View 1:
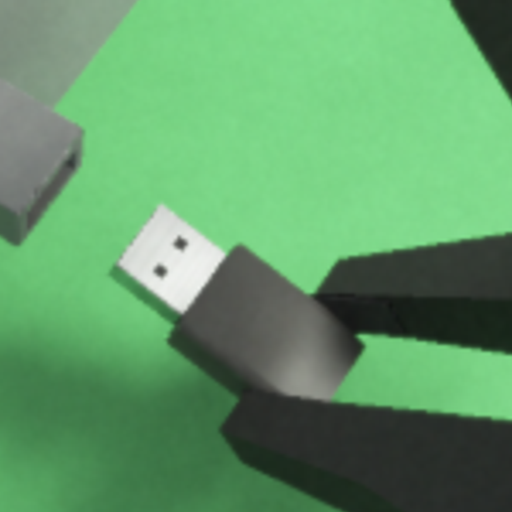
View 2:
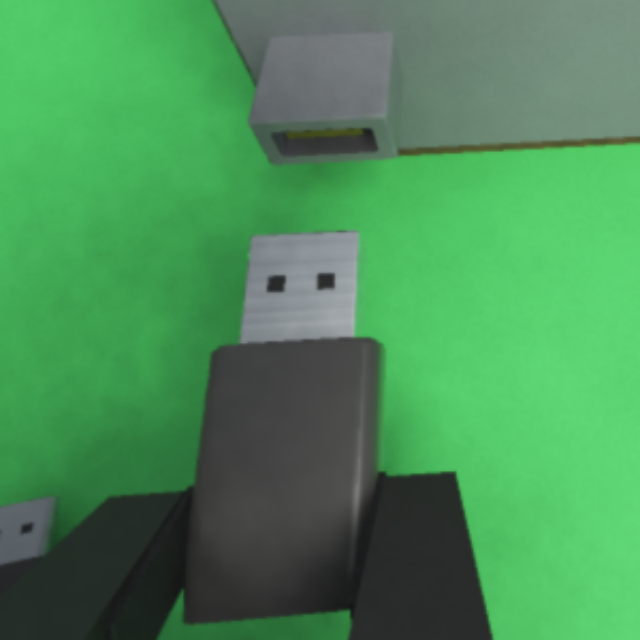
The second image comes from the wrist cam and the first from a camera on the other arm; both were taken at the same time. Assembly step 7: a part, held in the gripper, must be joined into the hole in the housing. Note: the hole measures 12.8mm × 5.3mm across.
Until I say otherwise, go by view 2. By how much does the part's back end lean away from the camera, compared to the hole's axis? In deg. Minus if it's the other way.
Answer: 12.9
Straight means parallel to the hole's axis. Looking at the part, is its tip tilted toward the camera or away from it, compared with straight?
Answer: toward
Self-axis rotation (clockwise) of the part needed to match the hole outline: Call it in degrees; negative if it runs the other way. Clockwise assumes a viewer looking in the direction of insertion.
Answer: -1.5
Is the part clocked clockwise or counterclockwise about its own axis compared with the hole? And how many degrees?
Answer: 1.5° clockwise
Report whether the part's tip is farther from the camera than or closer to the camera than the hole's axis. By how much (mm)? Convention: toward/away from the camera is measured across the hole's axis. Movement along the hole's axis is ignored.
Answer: 0 mm
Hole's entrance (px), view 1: (51,189)
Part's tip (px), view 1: (133,238)
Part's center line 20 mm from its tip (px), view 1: (245,325)
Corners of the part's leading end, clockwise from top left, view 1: (161,201), (151,214), (106,275), (115,263)
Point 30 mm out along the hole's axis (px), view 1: (229,297)
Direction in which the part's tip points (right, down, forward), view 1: [-0.80, -0.59, -0.10]
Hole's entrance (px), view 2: (325,142)
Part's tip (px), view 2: (310,237)
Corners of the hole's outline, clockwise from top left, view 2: (268,132), (371,127), (379,151), (281,157)
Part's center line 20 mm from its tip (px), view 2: (296,425)
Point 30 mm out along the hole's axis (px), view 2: (289,378)
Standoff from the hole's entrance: 14 mm
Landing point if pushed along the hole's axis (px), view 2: (325,141)
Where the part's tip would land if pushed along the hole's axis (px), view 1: (51,188)
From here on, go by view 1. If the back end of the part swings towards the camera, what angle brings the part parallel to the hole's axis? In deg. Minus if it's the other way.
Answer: 11.9
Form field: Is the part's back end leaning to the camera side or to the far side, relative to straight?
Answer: The back end leans 11.9° to the far side.
